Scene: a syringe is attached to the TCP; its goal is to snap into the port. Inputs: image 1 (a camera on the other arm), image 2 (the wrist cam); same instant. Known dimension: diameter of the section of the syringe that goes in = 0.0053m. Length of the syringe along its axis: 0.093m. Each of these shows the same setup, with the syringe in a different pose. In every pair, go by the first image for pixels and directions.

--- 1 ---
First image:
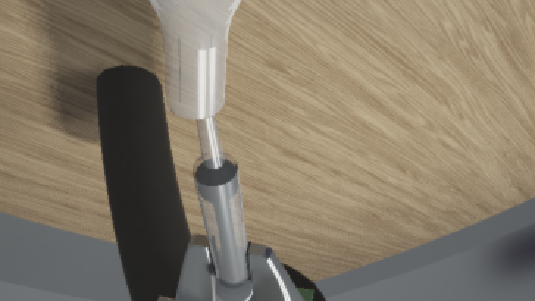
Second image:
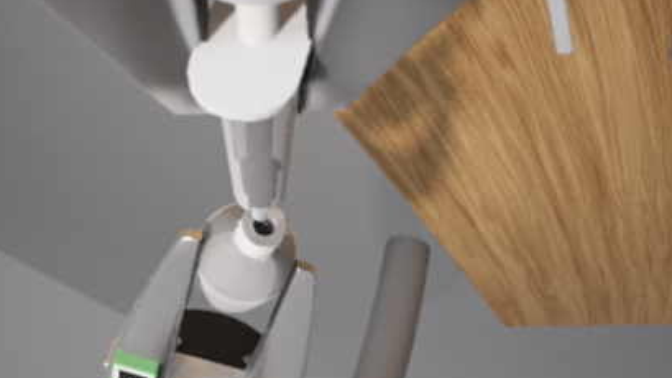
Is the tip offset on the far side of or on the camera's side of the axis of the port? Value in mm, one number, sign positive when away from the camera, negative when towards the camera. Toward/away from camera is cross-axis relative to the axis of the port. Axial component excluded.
1
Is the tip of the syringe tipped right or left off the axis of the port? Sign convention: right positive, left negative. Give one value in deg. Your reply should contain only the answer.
-8
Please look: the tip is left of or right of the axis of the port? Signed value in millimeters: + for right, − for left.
2
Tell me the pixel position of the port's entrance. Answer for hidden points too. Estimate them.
[195, 100]

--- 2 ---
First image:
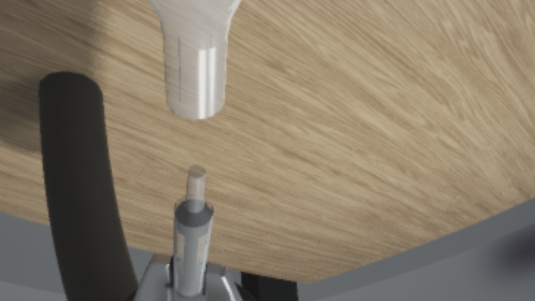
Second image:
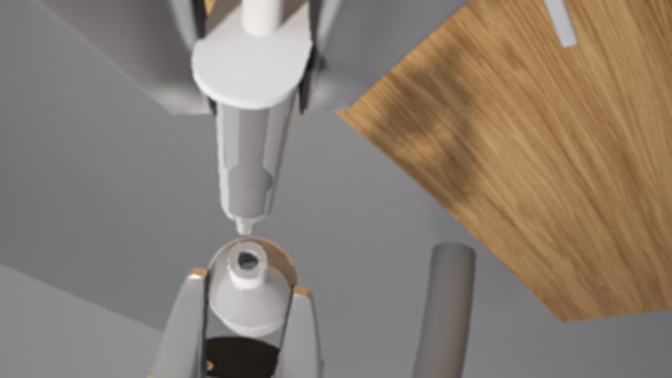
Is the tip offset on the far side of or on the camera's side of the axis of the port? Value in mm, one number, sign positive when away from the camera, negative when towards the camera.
3
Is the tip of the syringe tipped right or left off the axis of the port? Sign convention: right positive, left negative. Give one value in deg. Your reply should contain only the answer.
2
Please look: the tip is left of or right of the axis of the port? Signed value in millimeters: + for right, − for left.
0
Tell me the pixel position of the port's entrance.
[195, 100]

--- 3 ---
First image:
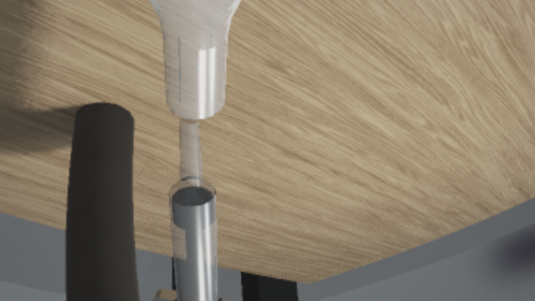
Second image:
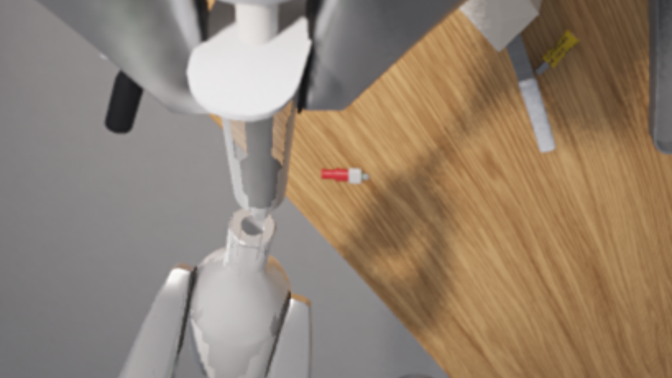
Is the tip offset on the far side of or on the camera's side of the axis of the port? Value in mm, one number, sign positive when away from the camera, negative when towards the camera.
0
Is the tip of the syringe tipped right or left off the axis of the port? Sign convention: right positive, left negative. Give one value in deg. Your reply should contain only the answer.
-2
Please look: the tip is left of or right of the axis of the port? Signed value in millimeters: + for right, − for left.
-1
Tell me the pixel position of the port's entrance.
[195, 100]

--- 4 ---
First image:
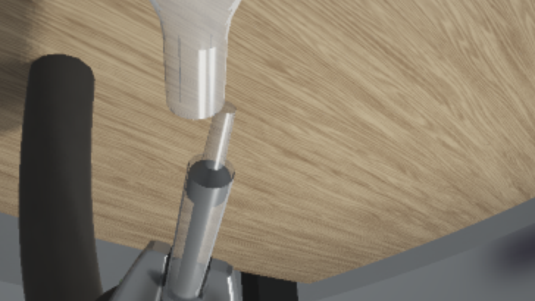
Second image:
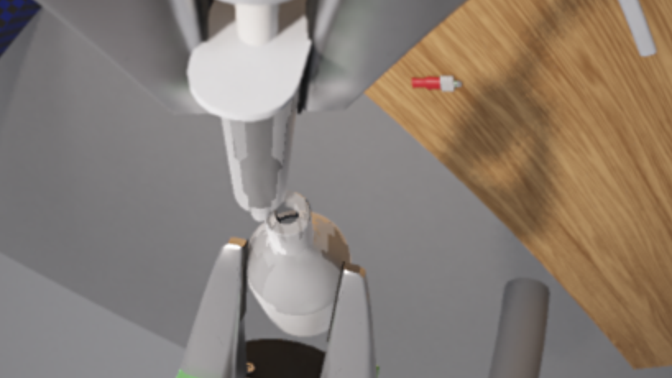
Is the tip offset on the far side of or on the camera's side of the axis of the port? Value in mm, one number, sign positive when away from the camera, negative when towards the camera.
-1
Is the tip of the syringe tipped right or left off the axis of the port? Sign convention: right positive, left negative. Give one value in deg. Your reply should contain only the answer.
8
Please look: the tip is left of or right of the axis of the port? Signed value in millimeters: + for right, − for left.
6
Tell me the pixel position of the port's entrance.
[195, 100]

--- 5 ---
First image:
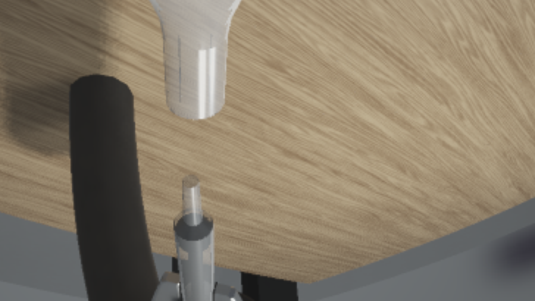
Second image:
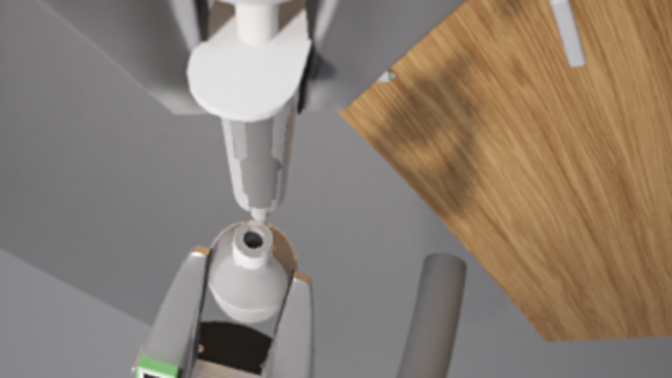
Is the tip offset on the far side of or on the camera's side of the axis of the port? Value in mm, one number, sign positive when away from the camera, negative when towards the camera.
0
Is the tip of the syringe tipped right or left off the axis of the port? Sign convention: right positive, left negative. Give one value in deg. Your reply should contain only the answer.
-2
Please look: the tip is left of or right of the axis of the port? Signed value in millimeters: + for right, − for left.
-1
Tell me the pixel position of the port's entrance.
[195, 100]
